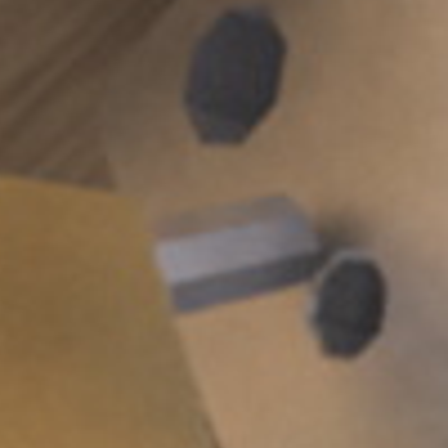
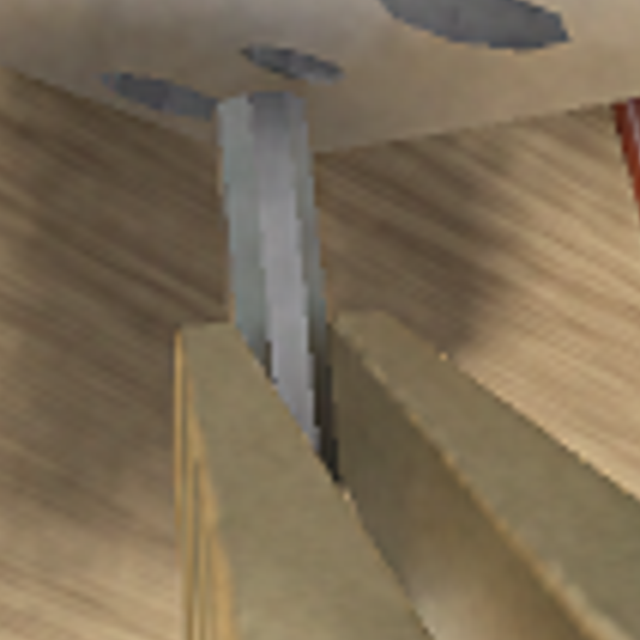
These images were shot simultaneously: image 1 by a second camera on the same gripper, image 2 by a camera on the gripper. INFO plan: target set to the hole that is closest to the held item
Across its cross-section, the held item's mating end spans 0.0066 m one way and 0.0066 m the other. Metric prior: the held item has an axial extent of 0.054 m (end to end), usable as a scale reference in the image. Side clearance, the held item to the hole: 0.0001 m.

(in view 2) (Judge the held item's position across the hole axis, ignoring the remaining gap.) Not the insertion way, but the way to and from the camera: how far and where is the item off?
6 mm too far from the camera

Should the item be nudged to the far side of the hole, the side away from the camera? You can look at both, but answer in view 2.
No

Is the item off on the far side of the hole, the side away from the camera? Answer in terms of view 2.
Yes

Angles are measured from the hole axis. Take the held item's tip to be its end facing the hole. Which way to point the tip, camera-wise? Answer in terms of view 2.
Toward the camera.

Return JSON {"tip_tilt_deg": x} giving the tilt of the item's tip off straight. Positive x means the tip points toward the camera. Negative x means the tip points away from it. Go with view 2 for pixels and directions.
{"tip_tilt_deg": -6}

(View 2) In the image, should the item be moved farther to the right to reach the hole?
Yes

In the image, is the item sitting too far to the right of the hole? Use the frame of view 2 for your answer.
No

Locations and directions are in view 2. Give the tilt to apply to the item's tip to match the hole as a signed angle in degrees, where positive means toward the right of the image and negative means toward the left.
+21°

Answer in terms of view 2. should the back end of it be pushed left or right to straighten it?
left
